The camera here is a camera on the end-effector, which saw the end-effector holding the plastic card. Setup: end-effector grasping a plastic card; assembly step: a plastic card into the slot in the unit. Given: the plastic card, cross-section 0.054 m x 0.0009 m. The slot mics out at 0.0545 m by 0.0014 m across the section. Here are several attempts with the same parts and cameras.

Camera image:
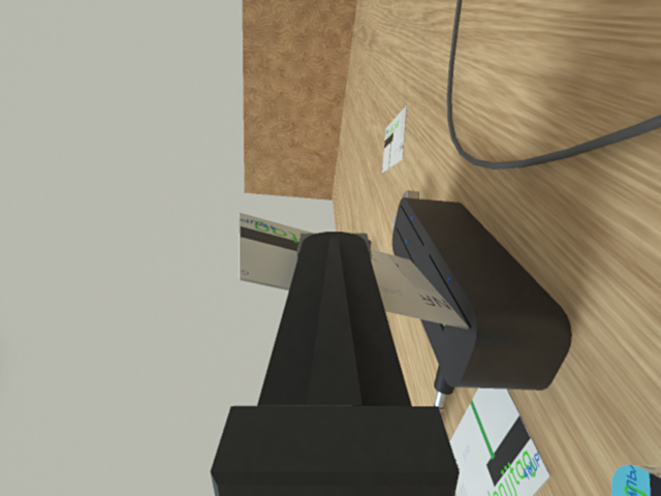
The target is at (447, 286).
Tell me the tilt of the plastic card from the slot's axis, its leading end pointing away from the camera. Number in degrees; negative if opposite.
16

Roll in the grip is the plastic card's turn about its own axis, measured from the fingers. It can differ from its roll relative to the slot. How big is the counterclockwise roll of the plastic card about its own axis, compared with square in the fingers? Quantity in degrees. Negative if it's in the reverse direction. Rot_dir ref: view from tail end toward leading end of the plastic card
-3

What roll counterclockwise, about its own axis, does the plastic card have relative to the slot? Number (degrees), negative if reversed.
4

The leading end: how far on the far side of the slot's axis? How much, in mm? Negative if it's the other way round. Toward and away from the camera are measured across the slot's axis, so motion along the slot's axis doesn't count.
1.8
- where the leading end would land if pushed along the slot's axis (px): (445, 290)

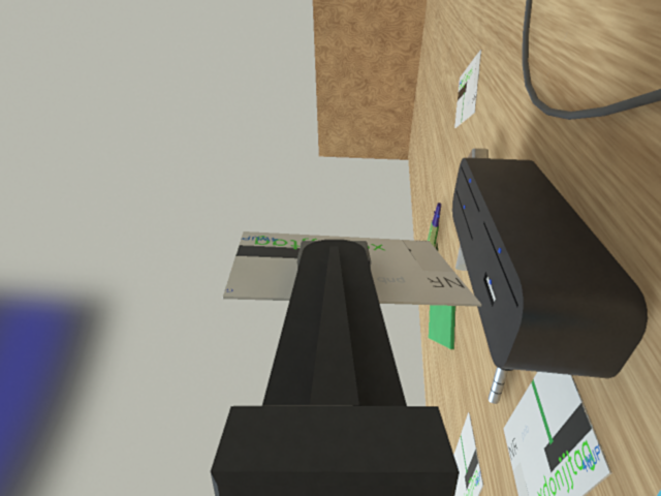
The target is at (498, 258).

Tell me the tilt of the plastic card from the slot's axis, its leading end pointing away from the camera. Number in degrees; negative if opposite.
13

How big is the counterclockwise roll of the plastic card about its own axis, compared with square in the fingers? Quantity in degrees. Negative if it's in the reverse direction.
-1

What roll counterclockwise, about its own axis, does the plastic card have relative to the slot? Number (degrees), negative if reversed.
11

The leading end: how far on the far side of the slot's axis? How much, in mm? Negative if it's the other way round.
4.8
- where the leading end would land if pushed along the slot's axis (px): (493, 271)

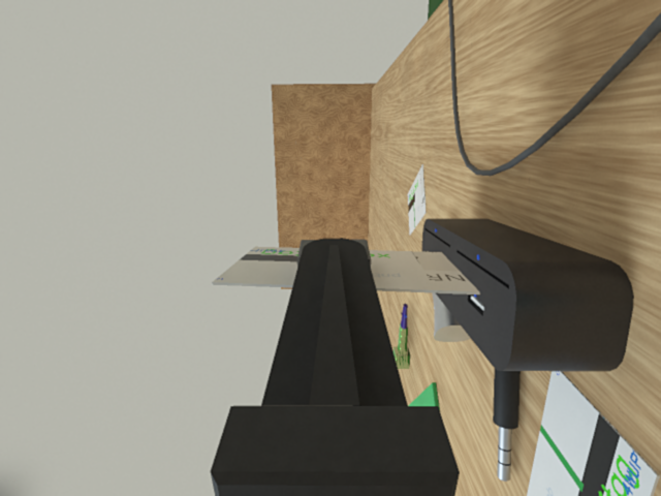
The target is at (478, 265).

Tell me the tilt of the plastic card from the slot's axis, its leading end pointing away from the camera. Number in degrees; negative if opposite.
-3

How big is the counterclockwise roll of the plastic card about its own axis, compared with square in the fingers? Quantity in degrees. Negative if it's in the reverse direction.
11

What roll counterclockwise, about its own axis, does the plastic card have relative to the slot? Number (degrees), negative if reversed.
-1

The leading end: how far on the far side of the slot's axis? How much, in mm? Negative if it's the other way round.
-6.0
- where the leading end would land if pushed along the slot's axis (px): (484, 269)

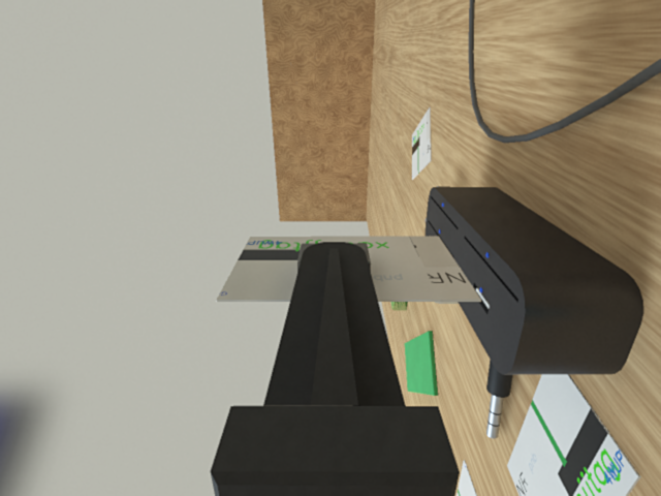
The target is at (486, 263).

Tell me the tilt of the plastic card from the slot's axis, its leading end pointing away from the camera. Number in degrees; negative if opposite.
0

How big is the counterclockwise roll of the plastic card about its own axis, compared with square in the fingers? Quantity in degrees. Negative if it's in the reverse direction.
0

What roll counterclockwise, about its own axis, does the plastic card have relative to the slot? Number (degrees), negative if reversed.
0

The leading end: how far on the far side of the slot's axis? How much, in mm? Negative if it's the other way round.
0.0
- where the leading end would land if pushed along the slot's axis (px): (486, 263)

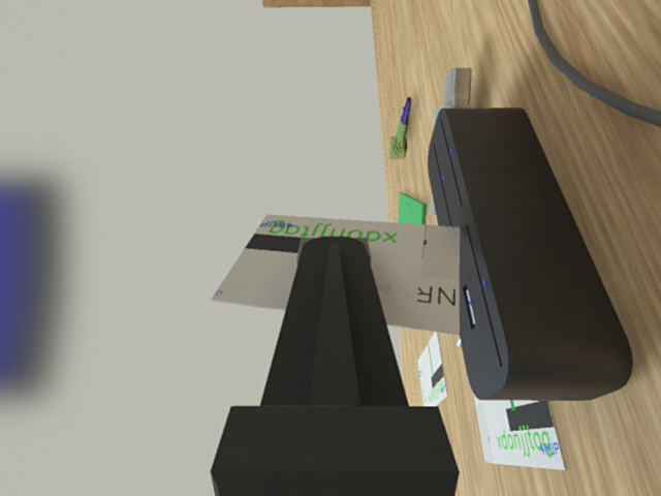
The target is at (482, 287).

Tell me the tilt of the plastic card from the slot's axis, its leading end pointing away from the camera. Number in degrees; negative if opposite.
-14

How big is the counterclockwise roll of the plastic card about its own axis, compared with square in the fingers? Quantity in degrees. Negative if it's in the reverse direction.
-16

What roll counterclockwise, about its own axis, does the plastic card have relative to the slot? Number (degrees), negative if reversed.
16

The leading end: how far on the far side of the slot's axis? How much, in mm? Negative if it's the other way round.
2.5
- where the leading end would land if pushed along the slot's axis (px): (478, 273)

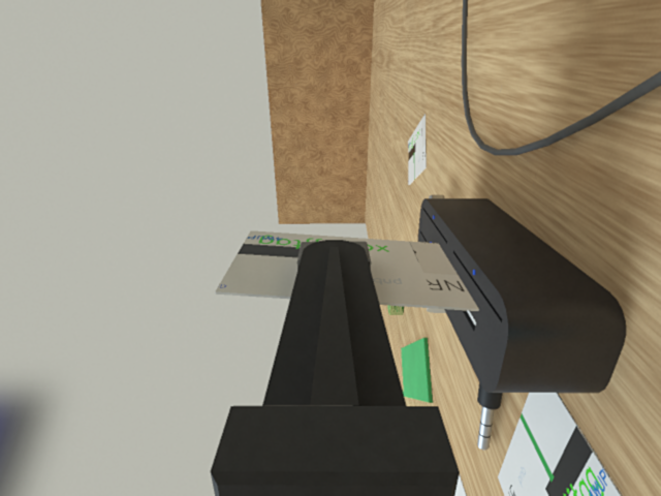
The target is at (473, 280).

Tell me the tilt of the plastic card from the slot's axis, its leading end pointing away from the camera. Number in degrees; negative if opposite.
1

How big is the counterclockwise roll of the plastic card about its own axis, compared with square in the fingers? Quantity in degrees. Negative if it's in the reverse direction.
0

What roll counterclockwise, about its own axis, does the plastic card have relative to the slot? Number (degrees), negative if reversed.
0

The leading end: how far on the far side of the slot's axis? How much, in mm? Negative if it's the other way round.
0.0
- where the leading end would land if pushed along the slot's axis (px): (473, 271)

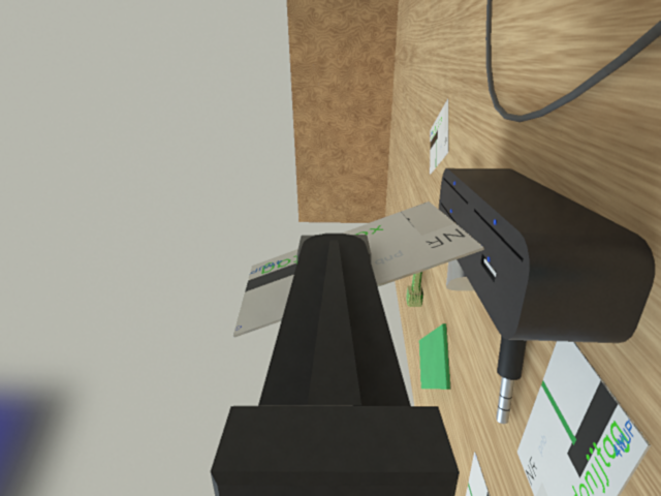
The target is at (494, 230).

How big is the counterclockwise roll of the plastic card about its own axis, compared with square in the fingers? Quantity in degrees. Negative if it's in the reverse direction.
1

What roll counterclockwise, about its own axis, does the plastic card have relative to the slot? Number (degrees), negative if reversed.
-1

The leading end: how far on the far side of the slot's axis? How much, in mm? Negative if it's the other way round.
-1.6
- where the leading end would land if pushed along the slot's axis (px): (496, 221)

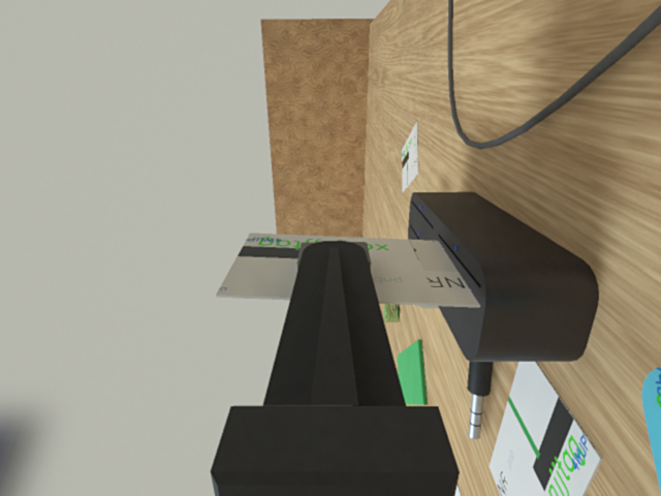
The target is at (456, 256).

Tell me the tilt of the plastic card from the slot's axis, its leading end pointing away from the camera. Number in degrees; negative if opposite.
1

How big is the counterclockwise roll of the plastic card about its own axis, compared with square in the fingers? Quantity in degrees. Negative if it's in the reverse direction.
0

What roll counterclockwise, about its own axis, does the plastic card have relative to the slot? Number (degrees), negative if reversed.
-3

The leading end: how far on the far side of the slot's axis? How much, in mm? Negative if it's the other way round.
-5.2
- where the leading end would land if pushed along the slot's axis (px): (460, 268)
